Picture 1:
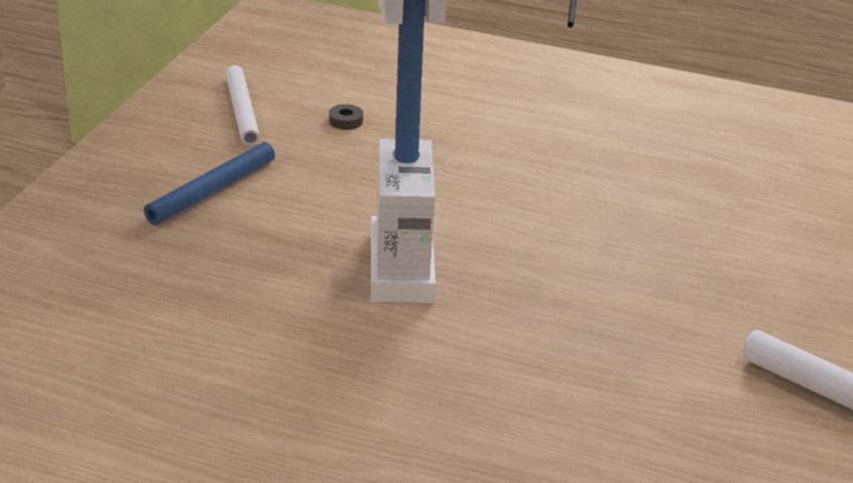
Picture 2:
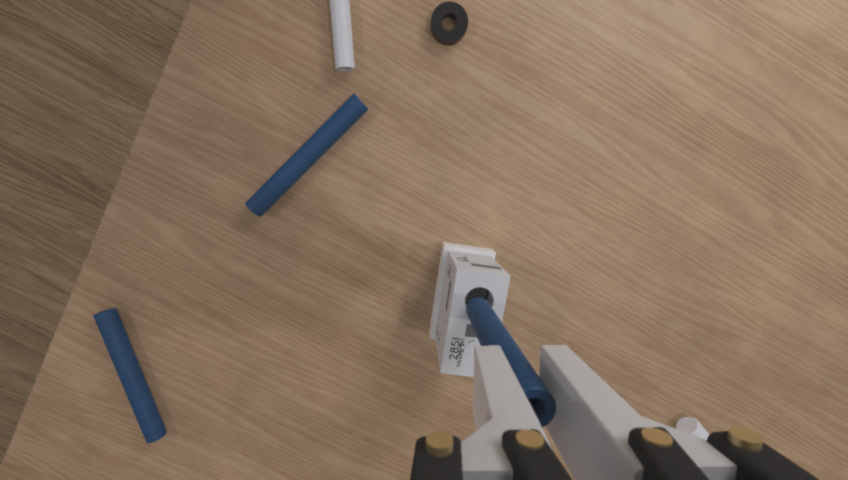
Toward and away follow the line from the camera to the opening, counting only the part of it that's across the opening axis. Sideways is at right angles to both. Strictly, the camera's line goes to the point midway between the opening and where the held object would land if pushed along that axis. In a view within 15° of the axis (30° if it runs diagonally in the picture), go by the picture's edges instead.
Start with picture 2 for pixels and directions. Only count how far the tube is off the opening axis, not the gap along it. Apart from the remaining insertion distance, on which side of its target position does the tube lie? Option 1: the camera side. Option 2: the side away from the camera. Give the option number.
2
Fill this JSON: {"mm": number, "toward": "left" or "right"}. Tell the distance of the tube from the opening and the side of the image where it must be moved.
{"mm": 2.2, "toward": "right"}
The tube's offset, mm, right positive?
-2.2 mm
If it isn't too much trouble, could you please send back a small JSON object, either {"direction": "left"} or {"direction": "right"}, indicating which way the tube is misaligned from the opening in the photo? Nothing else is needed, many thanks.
{"direction": "left"}
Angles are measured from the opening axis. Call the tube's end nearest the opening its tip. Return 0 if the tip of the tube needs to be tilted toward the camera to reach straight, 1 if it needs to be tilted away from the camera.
0
